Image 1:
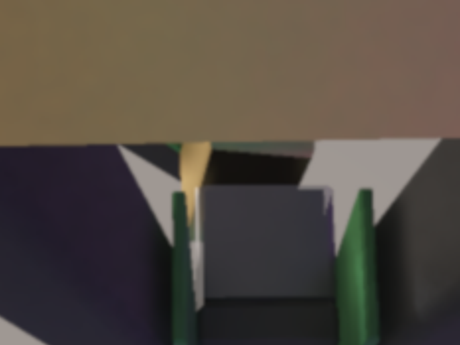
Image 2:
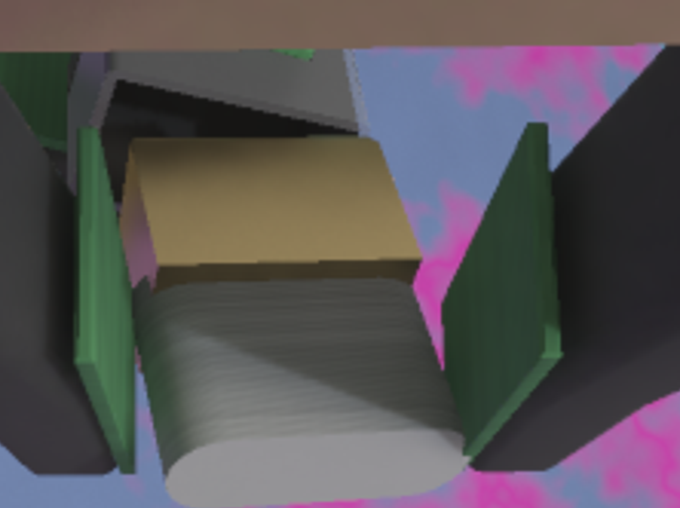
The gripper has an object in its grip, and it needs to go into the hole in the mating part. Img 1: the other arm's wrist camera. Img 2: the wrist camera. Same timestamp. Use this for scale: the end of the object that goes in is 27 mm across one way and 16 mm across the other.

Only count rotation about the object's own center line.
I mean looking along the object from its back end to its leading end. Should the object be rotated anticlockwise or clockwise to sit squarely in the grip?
Anticlockwise

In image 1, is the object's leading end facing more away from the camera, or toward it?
Toward

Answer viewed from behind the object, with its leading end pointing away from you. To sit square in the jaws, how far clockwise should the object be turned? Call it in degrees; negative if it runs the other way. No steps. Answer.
-10
